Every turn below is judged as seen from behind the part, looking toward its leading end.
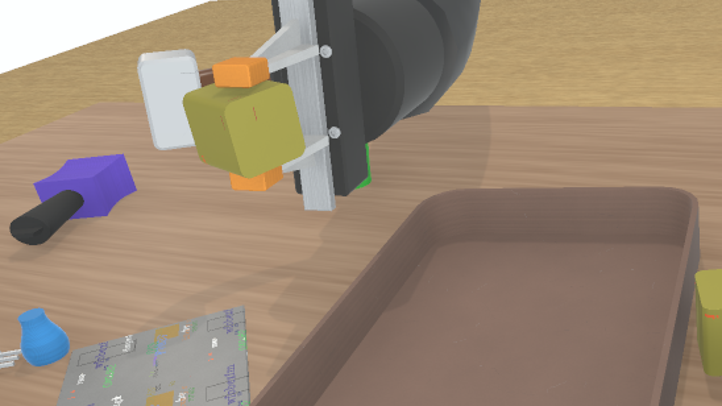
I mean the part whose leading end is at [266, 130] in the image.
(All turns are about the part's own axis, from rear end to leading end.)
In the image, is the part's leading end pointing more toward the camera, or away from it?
Toward

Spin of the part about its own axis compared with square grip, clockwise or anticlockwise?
Clockwise
